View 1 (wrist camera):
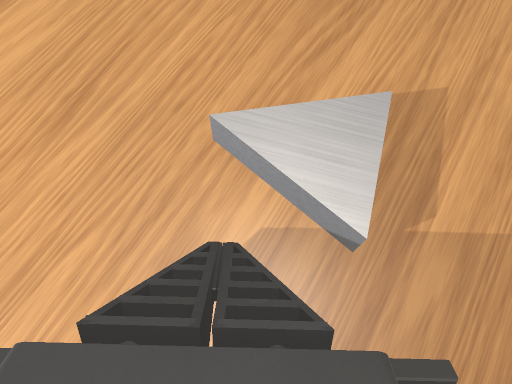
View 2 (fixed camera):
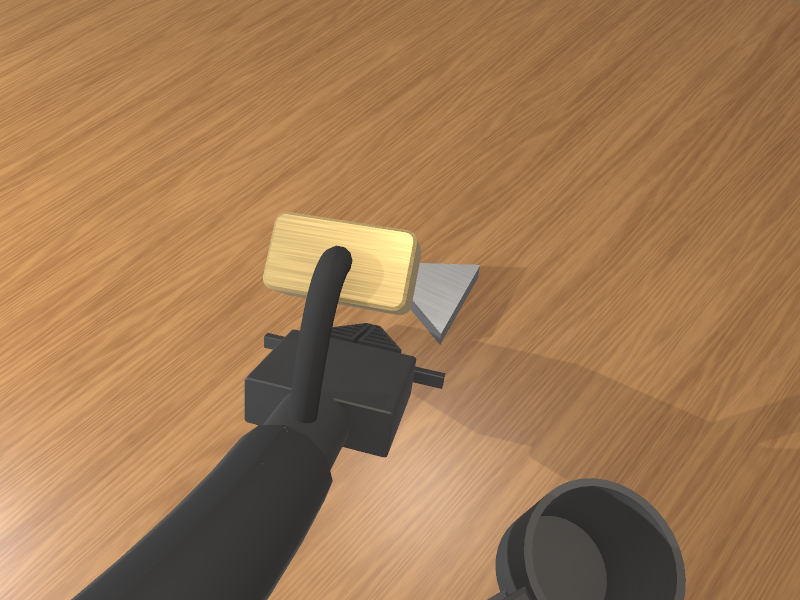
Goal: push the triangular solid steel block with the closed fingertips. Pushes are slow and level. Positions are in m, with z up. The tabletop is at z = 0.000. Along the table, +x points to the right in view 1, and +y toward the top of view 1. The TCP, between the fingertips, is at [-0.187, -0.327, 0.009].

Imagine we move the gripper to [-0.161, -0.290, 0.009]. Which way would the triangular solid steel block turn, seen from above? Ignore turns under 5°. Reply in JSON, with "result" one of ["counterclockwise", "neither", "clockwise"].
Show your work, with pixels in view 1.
The push goes from [223, 248] to [288, 158].
In view 1, it goes mostly up.
The center of mass is at [317, 155].
The push's line passes left of the center of mass.
Pushing up, left of the center of mass, turns it clockwise.
Answer: {"result": "clockwise"}
